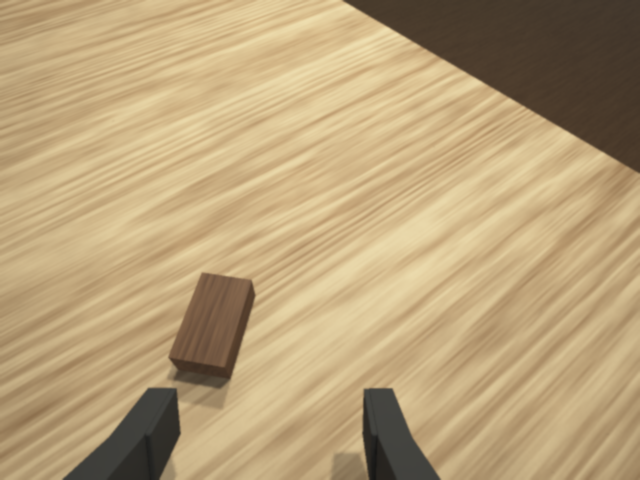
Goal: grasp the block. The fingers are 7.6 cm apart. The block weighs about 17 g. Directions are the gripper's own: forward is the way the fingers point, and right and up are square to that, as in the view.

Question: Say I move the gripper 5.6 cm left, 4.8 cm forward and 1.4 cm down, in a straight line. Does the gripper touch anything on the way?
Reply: Yes.
